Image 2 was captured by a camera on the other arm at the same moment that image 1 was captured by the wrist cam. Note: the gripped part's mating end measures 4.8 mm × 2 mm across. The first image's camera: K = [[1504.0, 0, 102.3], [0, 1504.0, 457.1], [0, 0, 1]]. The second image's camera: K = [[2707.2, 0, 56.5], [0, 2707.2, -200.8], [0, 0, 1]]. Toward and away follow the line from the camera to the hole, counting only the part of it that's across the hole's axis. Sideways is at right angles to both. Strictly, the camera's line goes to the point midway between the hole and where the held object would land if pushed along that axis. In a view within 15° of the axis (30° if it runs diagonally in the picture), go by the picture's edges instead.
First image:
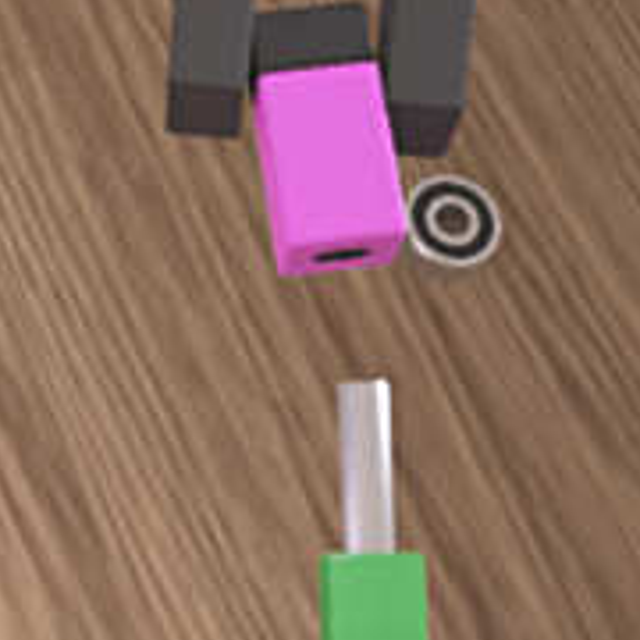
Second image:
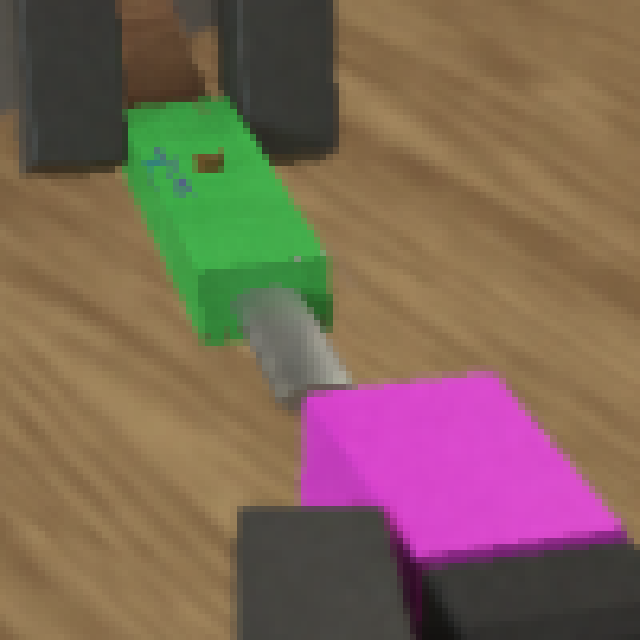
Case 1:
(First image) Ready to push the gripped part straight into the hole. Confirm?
No. Swing the gripped part's rear end 7° right and 4° towards the camera, pivoting on its tip. Turn it 4° counterclockwise, as seen from its rear end. Move the gripped part 0.0030 m towards the camera. Then push it straight in.
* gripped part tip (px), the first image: (362, 384)
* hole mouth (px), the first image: (342, 255)
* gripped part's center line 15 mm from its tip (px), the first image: (369, 546)
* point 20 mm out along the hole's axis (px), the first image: (379, 464)
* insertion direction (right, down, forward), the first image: [-0.12, -0.96, 0.25]
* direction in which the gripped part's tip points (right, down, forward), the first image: [-0.01, -0.99, 0.17]
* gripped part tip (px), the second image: (319, 398)
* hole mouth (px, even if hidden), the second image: (397, 448)
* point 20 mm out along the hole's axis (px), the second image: (281, 290)
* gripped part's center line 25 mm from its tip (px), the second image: (238, 252)
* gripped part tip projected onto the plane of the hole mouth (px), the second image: (388, 498)
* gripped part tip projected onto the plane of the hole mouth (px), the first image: (341, 266)
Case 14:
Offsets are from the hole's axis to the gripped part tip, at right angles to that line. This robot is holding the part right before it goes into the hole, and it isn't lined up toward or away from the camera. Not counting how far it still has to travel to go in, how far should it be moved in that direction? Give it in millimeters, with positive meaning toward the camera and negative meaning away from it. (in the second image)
+2.3 mm
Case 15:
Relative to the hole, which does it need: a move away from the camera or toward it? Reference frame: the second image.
toward
